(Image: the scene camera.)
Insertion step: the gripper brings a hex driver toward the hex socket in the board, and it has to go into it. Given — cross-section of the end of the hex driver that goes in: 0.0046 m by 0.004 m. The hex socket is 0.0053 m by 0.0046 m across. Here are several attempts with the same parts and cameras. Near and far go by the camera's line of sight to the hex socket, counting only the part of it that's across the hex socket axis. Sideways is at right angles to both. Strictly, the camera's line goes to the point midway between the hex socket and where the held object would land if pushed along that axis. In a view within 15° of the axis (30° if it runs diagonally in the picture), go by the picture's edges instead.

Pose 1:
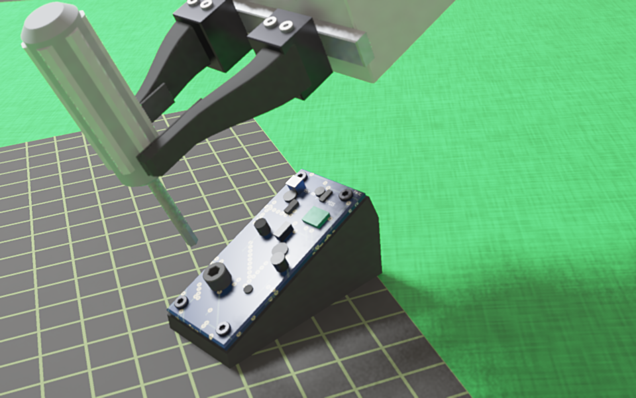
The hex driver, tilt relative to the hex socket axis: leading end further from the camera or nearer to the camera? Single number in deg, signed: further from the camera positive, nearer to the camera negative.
3
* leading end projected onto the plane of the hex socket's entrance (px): (216, 275)

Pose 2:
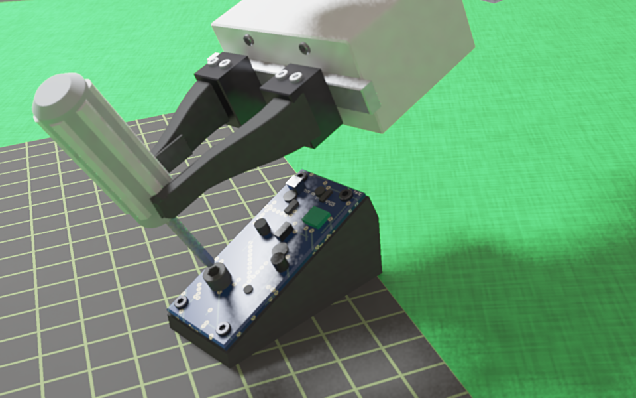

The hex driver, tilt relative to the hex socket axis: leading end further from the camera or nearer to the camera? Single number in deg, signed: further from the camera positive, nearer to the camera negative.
8
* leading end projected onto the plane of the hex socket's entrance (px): (213, 267)

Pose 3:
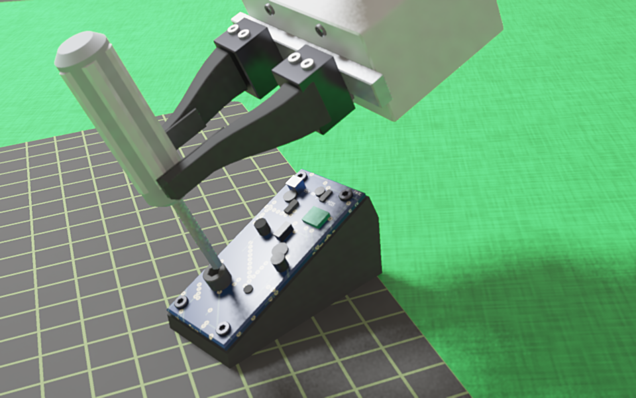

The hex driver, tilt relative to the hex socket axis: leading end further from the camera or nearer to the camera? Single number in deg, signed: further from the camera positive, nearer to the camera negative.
-4
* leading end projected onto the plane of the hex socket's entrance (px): (220, 269)

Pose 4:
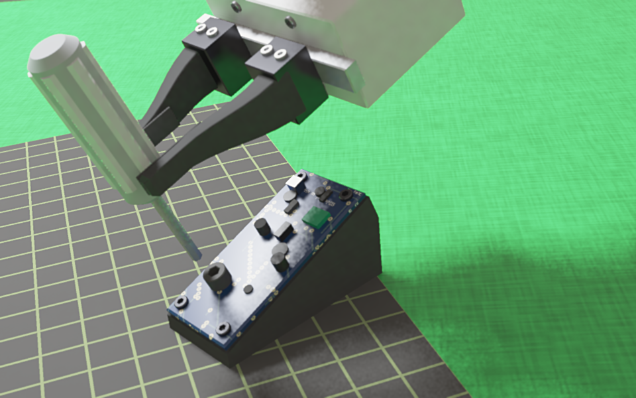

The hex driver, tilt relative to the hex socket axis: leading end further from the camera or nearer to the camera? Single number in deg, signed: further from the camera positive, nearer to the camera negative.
0
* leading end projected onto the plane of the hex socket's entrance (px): (203, 266)

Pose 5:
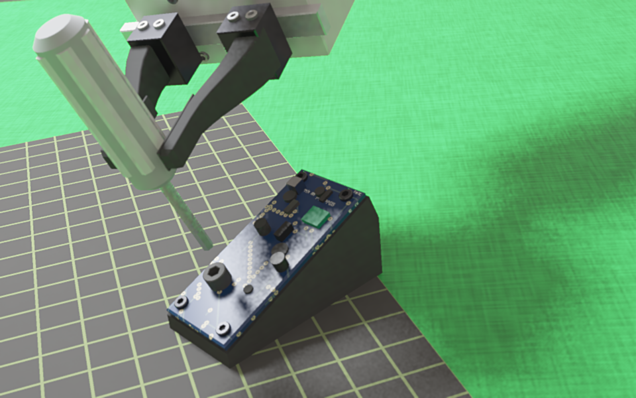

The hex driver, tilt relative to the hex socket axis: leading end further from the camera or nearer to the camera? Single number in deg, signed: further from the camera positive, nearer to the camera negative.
-2
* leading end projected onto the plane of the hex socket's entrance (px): (220, 263)

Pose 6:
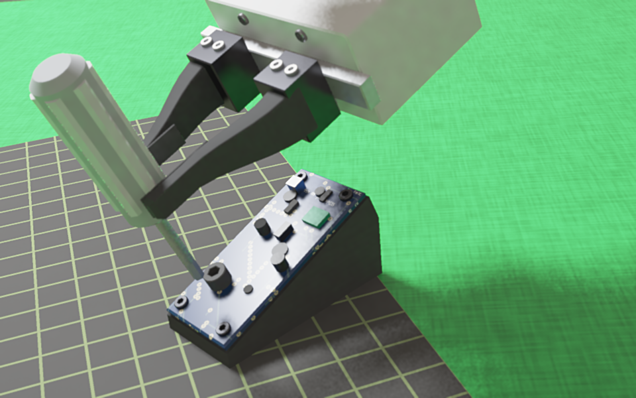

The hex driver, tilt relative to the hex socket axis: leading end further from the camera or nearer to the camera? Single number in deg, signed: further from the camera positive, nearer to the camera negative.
4
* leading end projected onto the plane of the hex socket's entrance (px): (208, 288)

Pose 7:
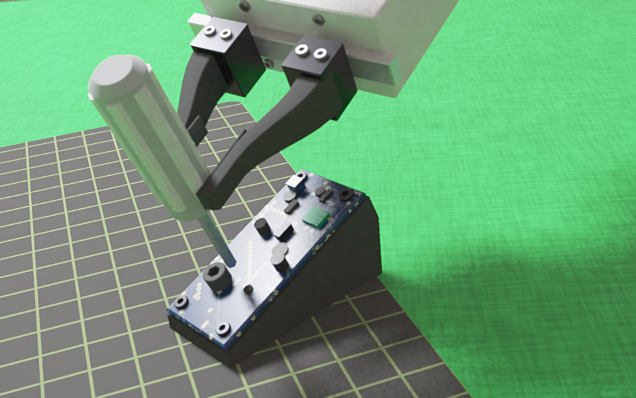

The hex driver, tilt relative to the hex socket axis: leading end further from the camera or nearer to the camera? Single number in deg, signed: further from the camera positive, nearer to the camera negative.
9
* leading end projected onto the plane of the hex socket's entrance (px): (234, 267)

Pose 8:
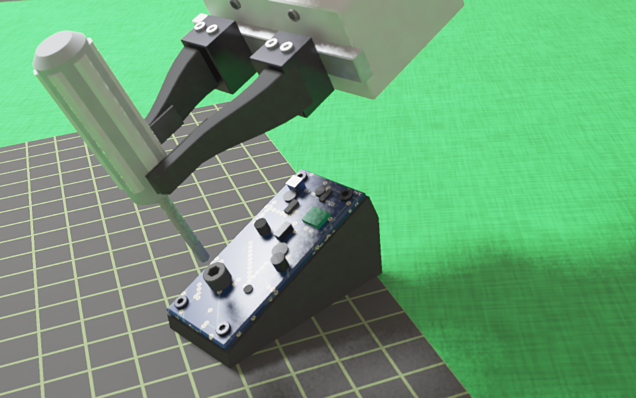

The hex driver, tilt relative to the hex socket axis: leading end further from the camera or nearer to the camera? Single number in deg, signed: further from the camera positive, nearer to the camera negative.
0
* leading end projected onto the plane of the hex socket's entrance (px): (213, 271)
